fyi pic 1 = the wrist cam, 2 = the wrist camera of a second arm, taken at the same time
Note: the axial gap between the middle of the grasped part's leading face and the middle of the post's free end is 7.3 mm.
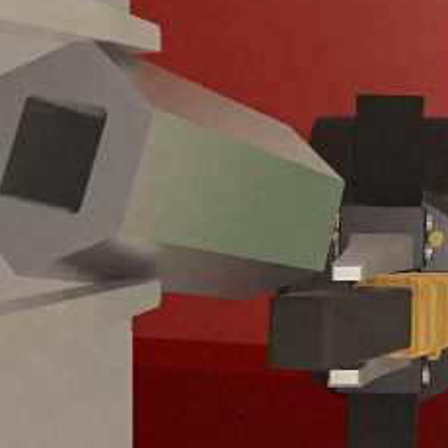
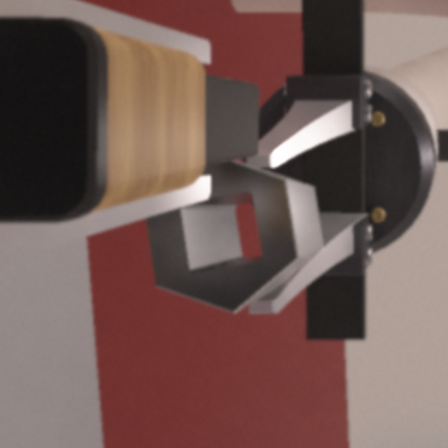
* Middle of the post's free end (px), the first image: (296, 333)
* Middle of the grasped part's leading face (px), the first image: (268, 212)
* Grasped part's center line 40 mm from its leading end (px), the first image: (105, 167)
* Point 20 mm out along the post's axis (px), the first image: (235, 345)
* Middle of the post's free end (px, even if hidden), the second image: (224, 119)
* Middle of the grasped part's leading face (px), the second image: (221, 232)
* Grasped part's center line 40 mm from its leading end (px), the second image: (259, 227)
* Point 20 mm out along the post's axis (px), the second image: (250, 119)
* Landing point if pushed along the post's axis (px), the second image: (210, 237)
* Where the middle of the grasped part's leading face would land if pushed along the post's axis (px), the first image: (289, 213)
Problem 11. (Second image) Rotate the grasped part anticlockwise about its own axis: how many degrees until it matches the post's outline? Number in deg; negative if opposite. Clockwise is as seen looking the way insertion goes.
10
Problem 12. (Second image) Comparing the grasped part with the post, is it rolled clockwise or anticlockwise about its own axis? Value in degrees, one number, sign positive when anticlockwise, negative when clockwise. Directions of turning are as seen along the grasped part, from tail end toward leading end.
-10
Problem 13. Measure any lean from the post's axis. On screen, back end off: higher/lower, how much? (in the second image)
Lower, 5°
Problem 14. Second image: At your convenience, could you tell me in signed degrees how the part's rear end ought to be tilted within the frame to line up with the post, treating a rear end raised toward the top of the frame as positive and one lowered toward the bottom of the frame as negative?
+5°
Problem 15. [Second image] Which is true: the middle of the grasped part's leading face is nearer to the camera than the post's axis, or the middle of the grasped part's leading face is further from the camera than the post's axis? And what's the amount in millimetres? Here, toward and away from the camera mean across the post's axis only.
Further, 8 mm
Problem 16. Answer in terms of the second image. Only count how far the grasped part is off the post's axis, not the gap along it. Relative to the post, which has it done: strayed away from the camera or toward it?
away
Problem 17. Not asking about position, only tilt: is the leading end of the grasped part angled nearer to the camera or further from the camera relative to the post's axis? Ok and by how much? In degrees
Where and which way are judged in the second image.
Nearer, 4°
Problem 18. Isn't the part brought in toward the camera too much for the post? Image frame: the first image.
No
